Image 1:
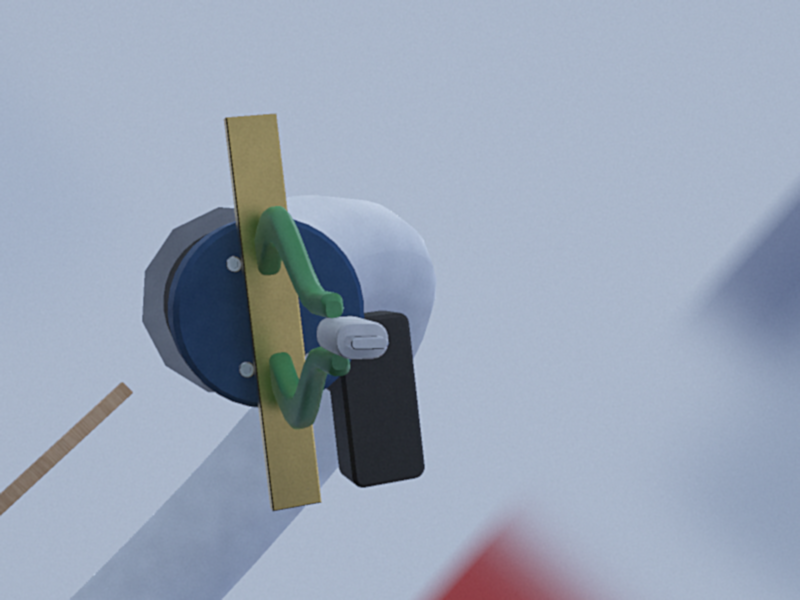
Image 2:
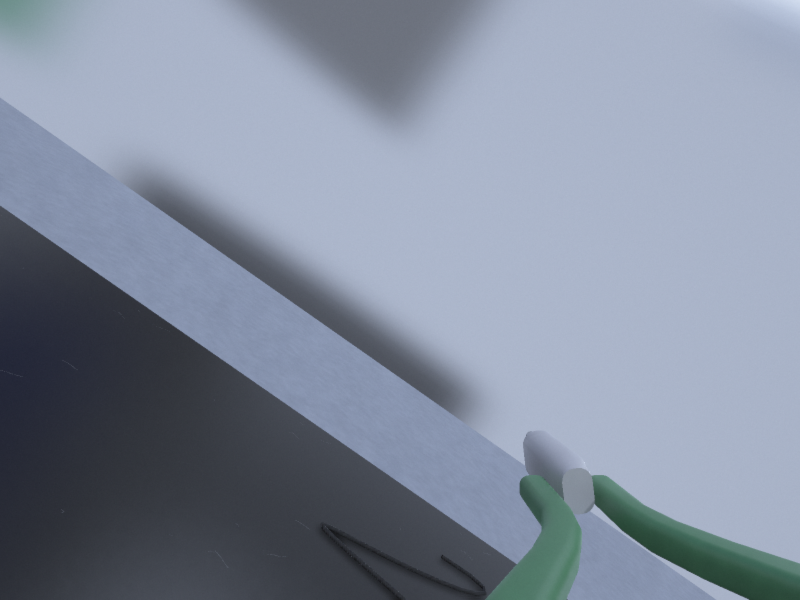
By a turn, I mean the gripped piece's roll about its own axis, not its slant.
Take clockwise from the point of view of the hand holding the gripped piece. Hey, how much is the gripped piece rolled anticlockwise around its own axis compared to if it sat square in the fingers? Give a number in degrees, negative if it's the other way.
6
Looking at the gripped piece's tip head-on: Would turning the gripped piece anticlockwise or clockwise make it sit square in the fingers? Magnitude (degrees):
6° anticlockwise
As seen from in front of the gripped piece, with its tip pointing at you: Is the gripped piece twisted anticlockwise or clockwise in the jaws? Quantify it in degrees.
6° clockwise
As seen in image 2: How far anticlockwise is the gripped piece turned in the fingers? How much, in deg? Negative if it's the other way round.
6
